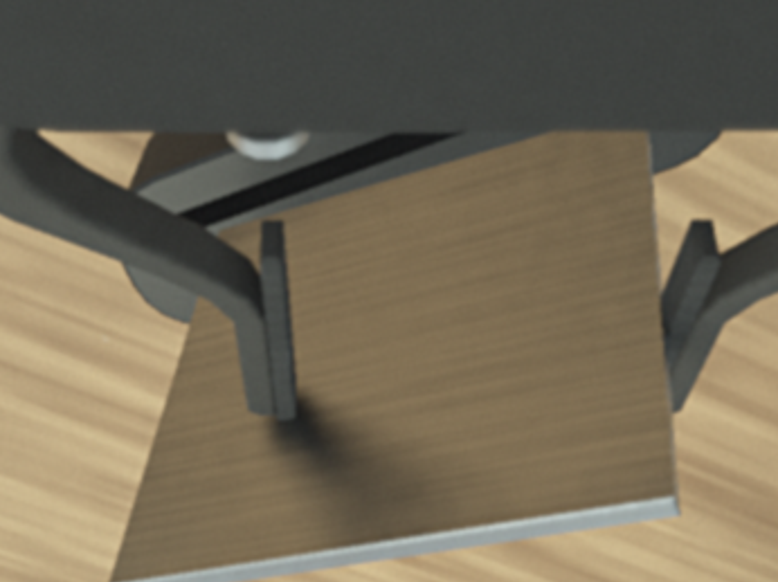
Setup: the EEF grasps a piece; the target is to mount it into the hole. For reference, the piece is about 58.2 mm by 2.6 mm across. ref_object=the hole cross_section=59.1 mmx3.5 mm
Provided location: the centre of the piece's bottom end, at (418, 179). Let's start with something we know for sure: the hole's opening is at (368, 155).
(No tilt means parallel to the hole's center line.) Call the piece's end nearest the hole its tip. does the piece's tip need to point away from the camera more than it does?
yes

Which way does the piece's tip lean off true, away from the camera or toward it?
Toward

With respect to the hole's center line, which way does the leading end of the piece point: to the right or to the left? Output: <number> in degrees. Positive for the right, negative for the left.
8

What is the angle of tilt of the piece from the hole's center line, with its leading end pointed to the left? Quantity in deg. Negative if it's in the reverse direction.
-8

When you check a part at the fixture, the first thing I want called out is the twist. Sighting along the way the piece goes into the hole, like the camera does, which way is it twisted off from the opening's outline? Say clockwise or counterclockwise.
counterclockwise

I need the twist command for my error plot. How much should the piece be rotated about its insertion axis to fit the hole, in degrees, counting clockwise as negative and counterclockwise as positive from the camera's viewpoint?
-2°

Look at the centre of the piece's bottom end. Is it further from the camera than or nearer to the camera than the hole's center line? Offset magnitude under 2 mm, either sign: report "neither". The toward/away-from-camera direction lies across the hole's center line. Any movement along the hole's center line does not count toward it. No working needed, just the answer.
neither

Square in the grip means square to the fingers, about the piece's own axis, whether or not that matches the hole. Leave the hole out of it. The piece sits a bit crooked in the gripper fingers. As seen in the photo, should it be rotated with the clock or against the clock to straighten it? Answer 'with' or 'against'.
with

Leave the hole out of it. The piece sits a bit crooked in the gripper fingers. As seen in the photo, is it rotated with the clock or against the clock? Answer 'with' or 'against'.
against

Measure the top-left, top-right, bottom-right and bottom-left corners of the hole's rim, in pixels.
(173, 214), (572, 65), (578, 91), (183, 235)

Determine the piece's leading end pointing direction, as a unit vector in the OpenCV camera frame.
[0.13, -0.77, 0.63]

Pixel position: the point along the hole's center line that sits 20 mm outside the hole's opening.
(370, 213)

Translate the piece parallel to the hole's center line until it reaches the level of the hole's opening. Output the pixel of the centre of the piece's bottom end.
(413, 143)

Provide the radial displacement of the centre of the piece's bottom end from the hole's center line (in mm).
6.5 mm
